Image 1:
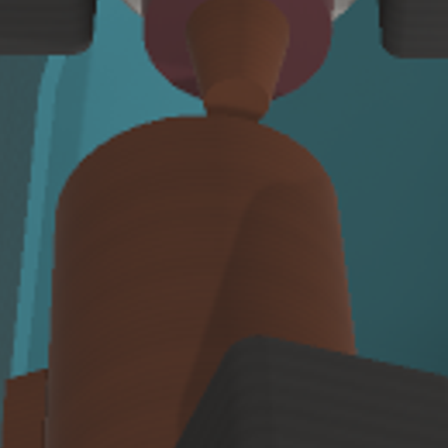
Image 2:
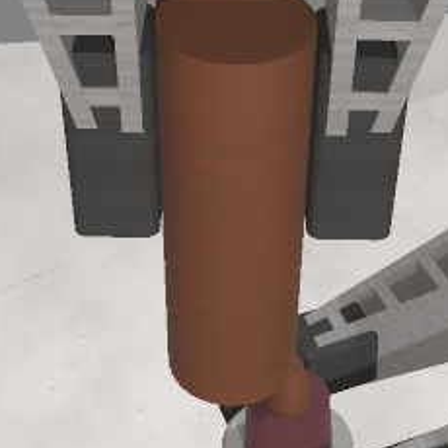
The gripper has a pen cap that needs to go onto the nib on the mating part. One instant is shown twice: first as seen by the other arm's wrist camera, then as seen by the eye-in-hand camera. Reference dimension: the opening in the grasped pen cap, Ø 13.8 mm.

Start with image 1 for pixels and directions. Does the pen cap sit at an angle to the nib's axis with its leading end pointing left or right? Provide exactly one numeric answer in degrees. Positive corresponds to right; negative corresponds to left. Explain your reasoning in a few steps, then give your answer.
Leading end at (197, 218)
10 mm back along its center line: (202, 340)
If it were straight, that would be at (193, 342)
The difference has a component of 9.2 px right
At about 17.39 px/mm, that's 9.2 / 17.39 = 0.5 mm
Its rear end leans asin(0.5 / 10) = 3° that way, so its leading end points left
Answer: -3

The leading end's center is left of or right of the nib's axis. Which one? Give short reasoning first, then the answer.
Leading end at (197, 218), nib at (236, 103)
Gap along the axis ≈ 2.1 mm
Pushed straight on, it lands at (198, 194)
Its miss has a component of 36.0 px left
Scale that way ≈ 16.27 px/mm
Offset = 36.0 / 16.27 = 2.2 mm
Answer: Left

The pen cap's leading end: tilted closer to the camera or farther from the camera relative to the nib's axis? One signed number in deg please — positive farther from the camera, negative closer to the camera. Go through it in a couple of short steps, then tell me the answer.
Leading end at (197, 218)
10 mm back along its center line: (202, 340)
If it were straight, that would be at (193, 342)
The difference has a component of 1.5 px closer to the camera
At about 11.79 px/mm, that's 1.5 / 11.79 = 0.1 mm
Its rear end leans asin(0.1 / 10) = 1° that way, so its leading end points farther from the camera
Answer: 1

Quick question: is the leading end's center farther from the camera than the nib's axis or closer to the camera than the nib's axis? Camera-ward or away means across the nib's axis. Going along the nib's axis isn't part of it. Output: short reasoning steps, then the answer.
Image 1: leading end at (197, 218), nib at (236, 103)
Image 2: leading end at (231, 357), nib at (288, 364)
Let g be the gap along the axis, d the offset away from image 1's camera, and s the offset to the right in image 1
s ≈ -2.2 mm
In image 1 it looks 7.1 mm out along the axis: 0.66 g + 0.75 d + 0.01 s = 7.1
In image 2 it looks 0.9 mm out along the axis: 0.69 g - 0.27 d - 0.67 s = 0.9
Solving: g = 2.1 mm, d = 7.6 mm
Answer: Farther
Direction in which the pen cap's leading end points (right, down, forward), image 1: [-0.08, -0.58, 0.81]
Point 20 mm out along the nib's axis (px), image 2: (290, 255)
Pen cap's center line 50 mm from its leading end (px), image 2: (235, 49)
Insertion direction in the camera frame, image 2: [0.00, 0.80, 0.59]
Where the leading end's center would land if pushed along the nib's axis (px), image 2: (232, 367)

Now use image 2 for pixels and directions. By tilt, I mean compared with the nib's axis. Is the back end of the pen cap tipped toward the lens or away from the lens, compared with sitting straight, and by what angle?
Toward the lens, 3°

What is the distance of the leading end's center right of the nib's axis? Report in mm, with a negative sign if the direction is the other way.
-7.9

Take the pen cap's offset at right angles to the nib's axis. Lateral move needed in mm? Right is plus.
7.9 mm
